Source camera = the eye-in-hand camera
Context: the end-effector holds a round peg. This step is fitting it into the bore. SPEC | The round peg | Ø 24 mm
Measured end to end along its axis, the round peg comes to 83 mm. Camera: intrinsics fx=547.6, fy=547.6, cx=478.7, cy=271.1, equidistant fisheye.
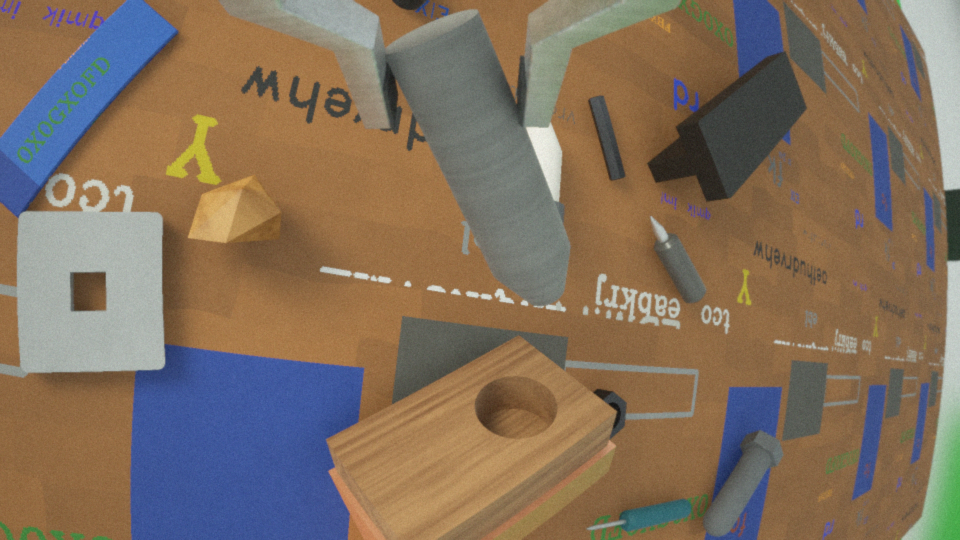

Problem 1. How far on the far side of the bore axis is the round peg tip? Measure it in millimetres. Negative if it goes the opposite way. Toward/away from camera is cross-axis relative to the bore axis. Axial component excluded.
14.3
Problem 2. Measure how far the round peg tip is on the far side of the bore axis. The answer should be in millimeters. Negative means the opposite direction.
14.3
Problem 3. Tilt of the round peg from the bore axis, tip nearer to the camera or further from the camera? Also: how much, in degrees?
5 degrees further
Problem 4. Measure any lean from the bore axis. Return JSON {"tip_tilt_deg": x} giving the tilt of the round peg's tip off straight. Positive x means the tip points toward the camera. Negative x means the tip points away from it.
{"tip_tilt_deg": -5}
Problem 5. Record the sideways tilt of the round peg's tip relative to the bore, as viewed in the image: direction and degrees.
Right, 22°
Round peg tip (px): [545, 292]
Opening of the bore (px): [516, 406]
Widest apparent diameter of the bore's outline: 83 px
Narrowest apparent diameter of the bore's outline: 62 px
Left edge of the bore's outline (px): [474, 402]
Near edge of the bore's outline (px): [512, 438]
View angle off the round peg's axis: 51 degrees
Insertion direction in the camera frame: [0.00, 0.81, 0.58]
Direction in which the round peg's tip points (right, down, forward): [0.37, 0.74, 0.56]
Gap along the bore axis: 36.5 mm
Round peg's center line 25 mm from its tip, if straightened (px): [551, 219]
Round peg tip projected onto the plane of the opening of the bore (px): [537, 376]
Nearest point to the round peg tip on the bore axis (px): [522, 321]
